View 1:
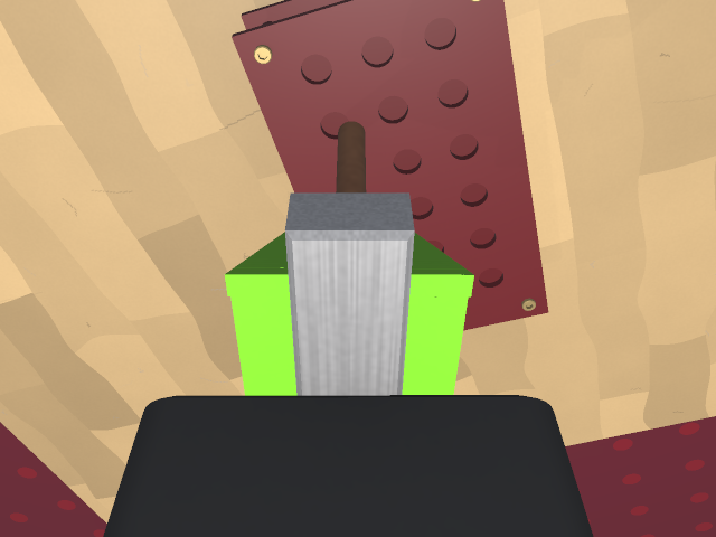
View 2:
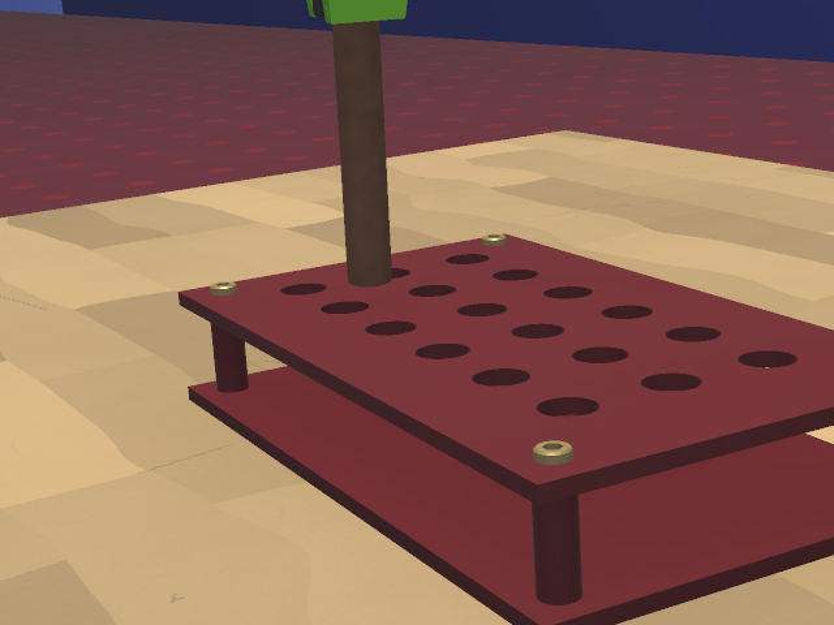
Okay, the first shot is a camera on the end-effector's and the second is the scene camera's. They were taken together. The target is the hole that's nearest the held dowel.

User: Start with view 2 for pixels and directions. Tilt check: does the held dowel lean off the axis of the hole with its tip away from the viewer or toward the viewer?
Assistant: away

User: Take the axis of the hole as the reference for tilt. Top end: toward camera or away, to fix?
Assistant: away

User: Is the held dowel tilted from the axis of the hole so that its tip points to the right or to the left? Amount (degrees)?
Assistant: left, 0.7°

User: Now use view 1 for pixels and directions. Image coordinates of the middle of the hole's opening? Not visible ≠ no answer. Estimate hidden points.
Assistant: [335, 125]

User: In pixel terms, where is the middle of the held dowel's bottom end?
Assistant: [351, 132]

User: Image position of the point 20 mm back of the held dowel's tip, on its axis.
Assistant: [351, 184]

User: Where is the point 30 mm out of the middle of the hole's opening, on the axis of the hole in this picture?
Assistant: [332, 189]

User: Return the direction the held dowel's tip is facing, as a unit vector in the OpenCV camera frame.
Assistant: [0.00, -0.70, 0.71]

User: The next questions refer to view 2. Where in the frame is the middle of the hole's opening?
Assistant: [344, 307]

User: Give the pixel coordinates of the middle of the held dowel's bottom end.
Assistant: [370, 279]

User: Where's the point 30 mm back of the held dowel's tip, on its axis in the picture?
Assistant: [358, 77]

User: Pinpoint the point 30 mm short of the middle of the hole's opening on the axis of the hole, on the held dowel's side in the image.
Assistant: [329, 102]

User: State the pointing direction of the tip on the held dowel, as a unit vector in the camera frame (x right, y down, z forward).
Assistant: [0.04, 0.93, 0.37]

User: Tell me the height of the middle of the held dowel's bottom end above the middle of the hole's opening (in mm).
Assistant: 3.8 mm

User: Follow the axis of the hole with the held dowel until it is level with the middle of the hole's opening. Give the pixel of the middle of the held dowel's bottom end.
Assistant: [371, 304]

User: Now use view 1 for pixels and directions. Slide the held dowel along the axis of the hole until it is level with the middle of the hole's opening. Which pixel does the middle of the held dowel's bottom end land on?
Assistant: [351, 125]

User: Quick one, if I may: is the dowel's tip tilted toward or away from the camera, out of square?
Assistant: Toward

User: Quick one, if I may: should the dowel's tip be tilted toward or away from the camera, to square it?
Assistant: Away
